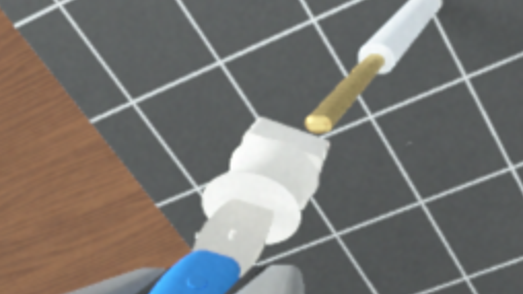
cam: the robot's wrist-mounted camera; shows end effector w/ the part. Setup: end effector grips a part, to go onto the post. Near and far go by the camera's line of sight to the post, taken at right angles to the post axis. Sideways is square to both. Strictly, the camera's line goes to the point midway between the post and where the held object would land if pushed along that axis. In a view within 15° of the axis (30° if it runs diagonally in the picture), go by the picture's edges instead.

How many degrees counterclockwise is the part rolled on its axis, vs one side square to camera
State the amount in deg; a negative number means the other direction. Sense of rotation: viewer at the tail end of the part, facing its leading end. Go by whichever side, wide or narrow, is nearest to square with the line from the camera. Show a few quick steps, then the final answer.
Across its leading end, its midline runs from [251, 142] to [321, 166]
Square to the camera, that would run from [253, 136] to [318, 172]
So it's rolled about 12° counterclockwise
Final answer: 12

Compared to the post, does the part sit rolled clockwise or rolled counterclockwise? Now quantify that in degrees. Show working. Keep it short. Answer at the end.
Across its leading end, its midline runs from [251, 142] to [321, 166]
Matched to the post, that would run from [250, 157] to [322, 151]
So it's rolled about 27° clockwise
Final answer: Clockwise, 27 deg

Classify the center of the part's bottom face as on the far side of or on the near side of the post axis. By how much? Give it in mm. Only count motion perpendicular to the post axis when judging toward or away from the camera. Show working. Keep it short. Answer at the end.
Leading end at [286, 154], post at [316, 126]
Gap along the axis ≈ 18.9 mm
Pushed straight on, it lands at [319, 118]
Its miss has a component of 7.9 px to the near side
Scale that way ≈ 3.91 px/mm
Offset = 7.9 / 3.91 = 2.0 mm
Final answer: Near side, 2.0 mm

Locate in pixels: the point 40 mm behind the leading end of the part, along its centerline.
[212, 271]

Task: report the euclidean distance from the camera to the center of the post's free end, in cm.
15.9 cm
